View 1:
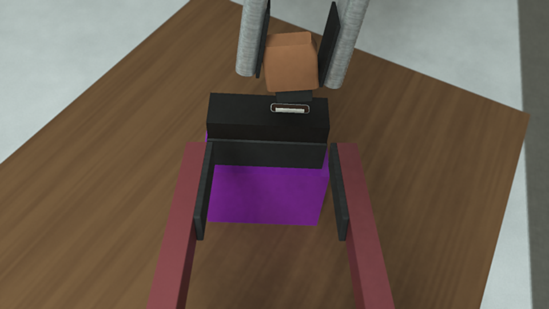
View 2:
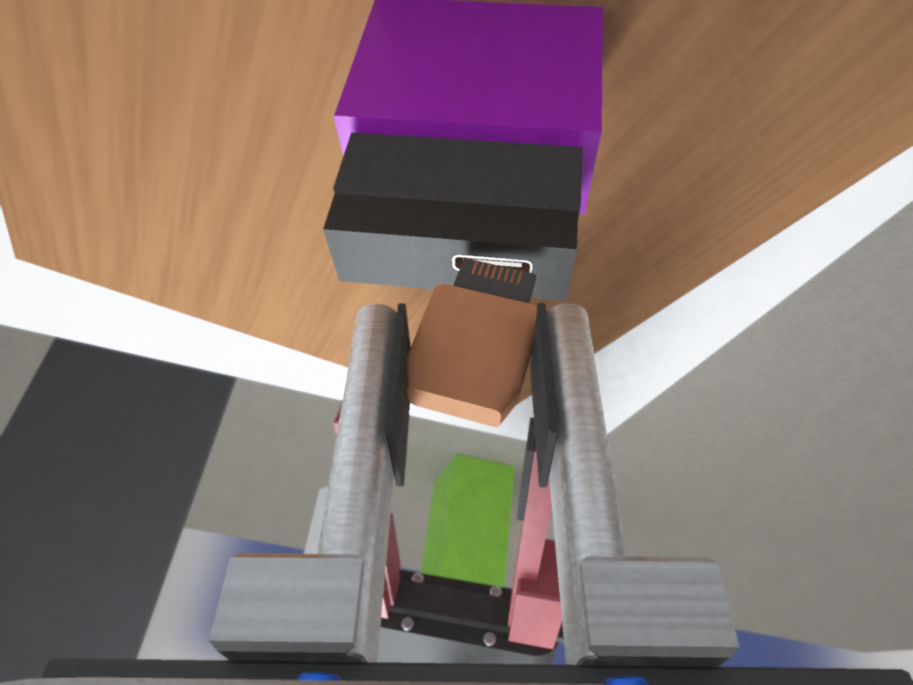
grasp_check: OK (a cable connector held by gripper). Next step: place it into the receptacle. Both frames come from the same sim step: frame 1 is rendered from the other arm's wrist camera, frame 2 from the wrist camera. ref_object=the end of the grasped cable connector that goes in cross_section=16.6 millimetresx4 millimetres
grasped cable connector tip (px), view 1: [294, 99]
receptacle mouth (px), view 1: [290, 108]
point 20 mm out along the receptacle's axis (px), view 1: [293, 76]
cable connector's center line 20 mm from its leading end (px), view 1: [291, 66]
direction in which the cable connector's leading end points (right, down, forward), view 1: [0.11, 0.60, 0.79]
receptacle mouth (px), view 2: [492, 265]
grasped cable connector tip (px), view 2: [499, 270]
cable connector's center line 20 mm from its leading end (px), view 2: [474, 345]
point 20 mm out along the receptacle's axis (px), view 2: [482, 340]
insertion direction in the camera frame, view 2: [0.13, -0.85, 0.51]
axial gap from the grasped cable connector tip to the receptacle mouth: 3.3 mm
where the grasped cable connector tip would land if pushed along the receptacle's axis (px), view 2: [500, 258]
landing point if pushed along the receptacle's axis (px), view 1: [294, 104]

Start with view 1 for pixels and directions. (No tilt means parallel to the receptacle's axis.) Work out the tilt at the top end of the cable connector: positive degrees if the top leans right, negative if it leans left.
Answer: -9.4°

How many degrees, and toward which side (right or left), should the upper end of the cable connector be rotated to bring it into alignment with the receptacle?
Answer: 9.4° to the right

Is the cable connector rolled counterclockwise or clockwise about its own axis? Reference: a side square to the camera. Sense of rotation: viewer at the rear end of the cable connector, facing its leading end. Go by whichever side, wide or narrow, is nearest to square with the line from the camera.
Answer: clockwise

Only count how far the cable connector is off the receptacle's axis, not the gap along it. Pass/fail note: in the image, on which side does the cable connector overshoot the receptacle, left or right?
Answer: Right

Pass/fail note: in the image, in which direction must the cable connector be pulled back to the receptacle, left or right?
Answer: Left

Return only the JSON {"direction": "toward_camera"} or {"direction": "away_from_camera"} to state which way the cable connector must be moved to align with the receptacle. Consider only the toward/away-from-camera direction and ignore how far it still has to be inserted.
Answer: {"direction": "toward_camera"}

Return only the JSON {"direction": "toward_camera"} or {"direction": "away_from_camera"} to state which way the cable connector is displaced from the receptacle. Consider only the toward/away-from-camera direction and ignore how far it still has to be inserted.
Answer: {"direction": "away_from_camera"}

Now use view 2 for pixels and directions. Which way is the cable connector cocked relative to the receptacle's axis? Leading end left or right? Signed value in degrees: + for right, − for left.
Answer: 9.4

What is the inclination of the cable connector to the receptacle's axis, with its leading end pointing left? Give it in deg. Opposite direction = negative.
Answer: -9.4
